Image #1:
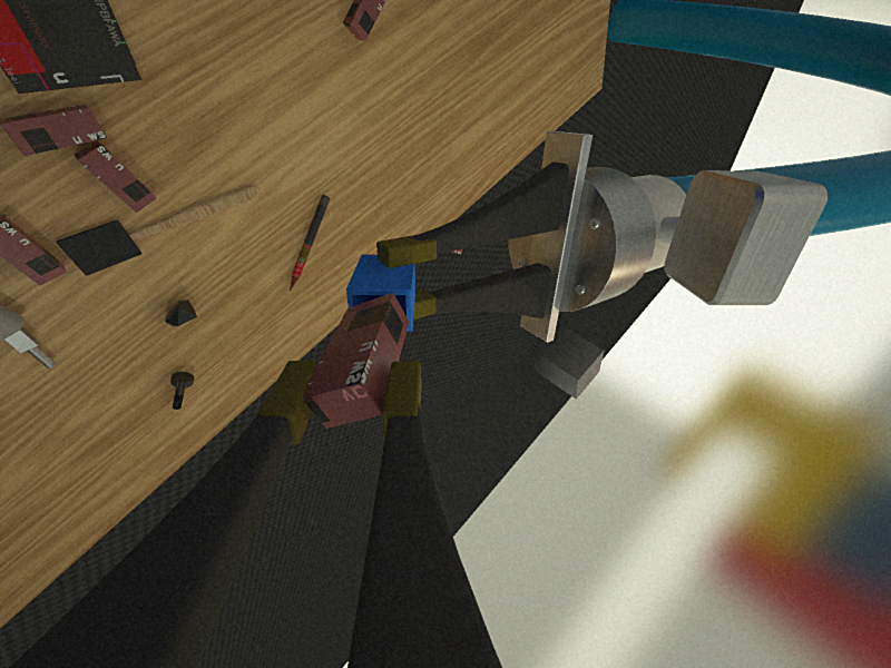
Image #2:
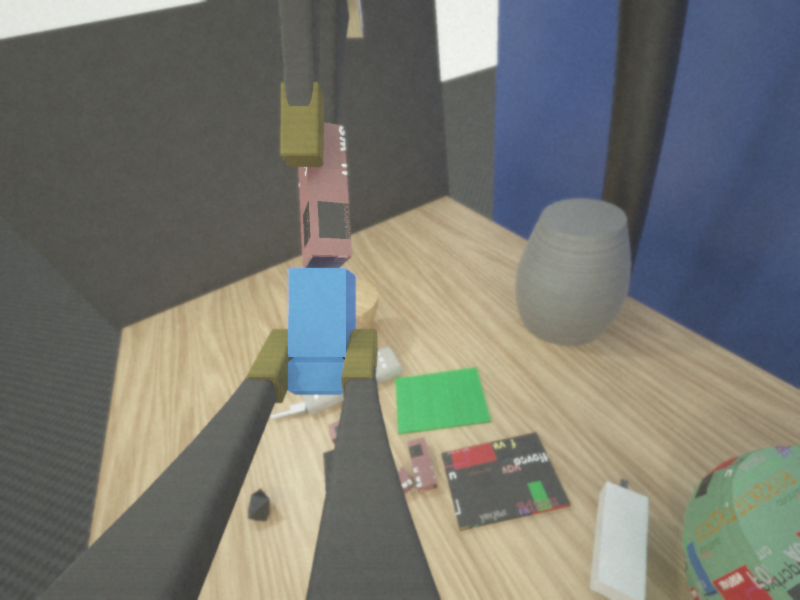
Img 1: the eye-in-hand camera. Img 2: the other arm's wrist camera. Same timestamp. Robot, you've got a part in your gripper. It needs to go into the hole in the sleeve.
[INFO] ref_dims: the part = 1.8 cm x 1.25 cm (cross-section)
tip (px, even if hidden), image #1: (378, 314)
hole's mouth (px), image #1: (380, 311)
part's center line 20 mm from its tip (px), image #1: (364, 349)
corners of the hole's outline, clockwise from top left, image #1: (352, 294), (405, 294), (407, 327), (355, 327)
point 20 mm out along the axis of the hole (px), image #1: (373, 341)
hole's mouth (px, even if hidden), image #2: (325, 271)
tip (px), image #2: (326, 263)
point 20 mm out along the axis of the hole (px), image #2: (325, 210)
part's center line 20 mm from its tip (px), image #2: (323, 205)
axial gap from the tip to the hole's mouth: 0.26 cm
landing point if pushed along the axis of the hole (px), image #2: (326, 271)
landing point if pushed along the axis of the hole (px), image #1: (379, 311)
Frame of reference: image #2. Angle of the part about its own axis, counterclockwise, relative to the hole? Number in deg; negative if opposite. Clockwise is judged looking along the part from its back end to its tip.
+23.5
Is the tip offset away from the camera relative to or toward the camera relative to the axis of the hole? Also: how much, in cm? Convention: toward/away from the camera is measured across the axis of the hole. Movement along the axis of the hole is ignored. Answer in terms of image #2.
away, 0.02 cm
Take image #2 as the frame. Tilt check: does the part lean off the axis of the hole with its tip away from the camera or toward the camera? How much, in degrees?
toward, 7.0°
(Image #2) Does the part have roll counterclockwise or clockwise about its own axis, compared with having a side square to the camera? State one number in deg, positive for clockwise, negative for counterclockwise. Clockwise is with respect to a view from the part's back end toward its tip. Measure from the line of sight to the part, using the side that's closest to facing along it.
-12.1
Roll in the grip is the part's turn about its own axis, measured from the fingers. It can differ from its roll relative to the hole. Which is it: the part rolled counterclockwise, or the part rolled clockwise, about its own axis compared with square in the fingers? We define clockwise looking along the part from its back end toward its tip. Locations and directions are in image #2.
counterclockwise
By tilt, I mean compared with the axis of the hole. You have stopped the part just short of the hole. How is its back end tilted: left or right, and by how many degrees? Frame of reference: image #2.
Left, 3.2°
